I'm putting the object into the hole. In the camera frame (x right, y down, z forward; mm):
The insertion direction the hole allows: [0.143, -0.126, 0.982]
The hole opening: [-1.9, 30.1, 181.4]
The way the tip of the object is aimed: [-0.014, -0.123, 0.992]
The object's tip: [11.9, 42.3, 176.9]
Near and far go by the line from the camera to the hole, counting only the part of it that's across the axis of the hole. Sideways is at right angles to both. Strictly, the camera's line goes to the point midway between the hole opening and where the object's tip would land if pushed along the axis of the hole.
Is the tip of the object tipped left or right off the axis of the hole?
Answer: left

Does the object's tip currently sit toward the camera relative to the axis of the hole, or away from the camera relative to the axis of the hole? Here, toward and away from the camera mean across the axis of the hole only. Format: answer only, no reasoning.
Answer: away

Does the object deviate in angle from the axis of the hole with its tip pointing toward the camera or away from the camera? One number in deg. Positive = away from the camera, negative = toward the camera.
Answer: 3

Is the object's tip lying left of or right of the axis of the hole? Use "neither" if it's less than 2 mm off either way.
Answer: right
